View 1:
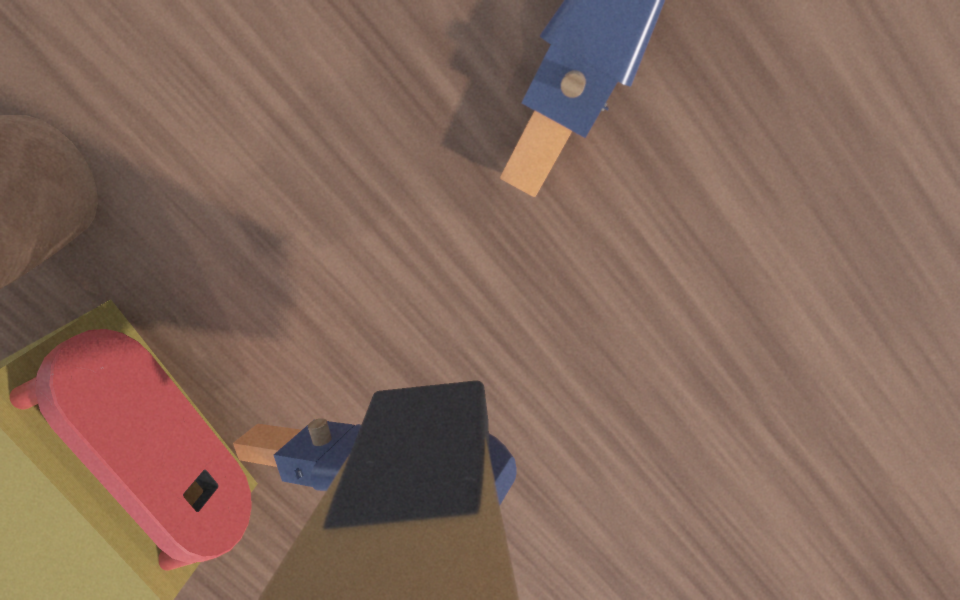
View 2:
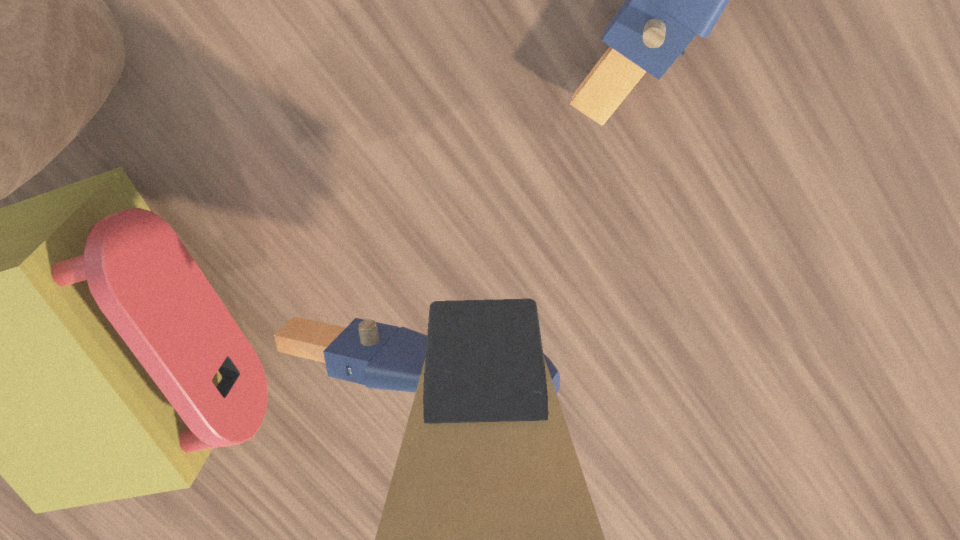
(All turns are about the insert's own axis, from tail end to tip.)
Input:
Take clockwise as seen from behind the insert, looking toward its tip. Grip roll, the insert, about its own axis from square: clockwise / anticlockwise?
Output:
Anticlockwise
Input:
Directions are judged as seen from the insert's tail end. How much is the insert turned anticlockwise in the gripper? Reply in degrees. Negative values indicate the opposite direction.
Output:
6.4
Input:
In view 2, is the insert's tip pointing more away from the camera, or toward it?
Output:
Away
